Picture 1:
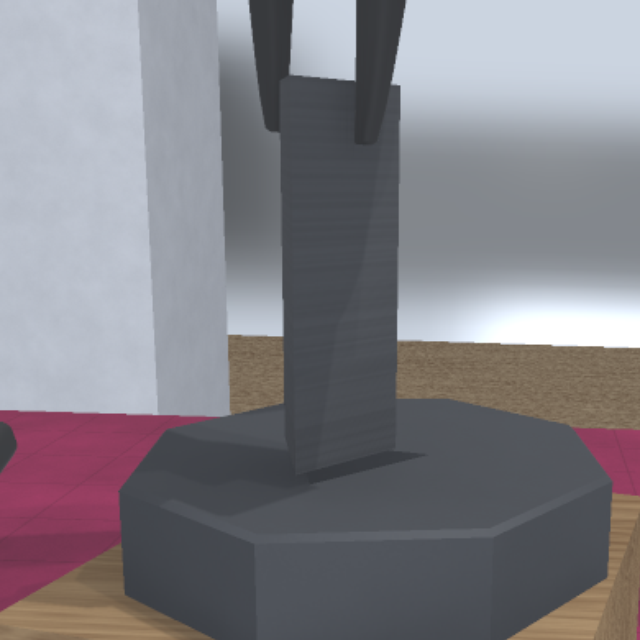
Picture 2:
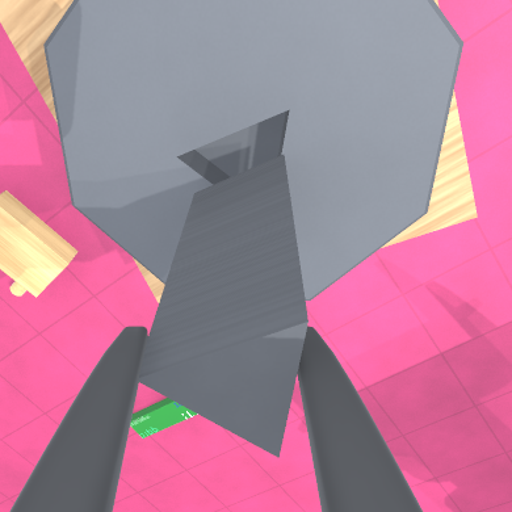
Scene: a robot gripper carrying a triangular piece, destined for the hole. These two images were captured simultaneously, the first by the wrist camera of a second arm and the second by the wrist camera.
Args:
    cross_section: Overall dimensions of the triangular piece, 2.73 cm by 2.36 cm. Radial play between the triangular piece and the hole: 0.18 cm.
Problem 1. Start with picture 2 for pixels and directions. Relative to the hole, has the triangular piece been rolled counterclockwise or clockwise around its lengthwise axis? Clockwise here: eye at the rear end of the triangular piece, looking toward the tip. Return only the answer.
Counterclockwise
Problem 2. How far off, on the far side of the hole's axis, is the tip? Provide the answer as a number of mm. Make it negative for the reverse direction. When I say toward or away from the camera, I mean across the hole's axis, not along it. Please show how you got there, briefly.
Picture 2: tip at (249, 198), hole at (244, 166)
Picture 1: tip at (325, 452), hole at (347, 459)
Let g be the gap along the axis, d the offset away from picture 2's camera, and s the offset to the right in picture 2
s ≈ 2.7 mm
In picture 2 it looks 8.4 mm out along the axis: 0.28 g + 0.96 d - 0.03 s = 8.4
In picture 1 it looks 1.6 mm out along the axis: 0.95 g - 0.18 d - 0.24 s = 1.6
Solving: g = 3.8 mm, d = 7.7 mm
Answer: 7.7
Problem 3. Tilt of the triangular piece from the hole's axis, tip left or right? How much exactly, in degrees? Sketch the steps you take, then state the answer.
Tip at (249, 198)
50 mm back along its center line: (244, 288)
If it were straight, that would be at (238, 285)
The difference has a component of 6.5 px right
At about 5.01 px/mm, that's 6.5 / 5.01 = 1.3 mm
Its rear end leans asin(1.3 / 50) = 1° that way, so its tip points left
Answer: Left, 1°
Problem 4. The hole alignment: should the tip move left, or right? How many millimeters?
Left, 2.7 mm
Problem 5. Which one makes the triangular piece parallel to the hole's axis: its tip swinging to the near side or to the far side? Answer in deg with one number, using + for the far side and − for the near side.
1
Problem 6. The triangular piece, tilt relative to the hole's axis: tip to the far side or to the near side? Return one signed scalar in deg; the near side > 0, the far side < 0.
1
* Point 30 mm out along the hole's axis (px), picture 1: (346, 331)
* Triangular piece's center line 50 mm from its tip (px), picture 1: (324, 227)
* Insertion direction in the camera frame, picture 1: [-0.03, 0.98, 0.21]
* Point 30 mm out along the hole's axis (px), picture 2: (237, 204)
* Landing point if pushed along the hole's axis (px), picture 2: (249, 194)
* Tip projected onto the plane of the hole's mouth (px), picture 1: (326, 468)
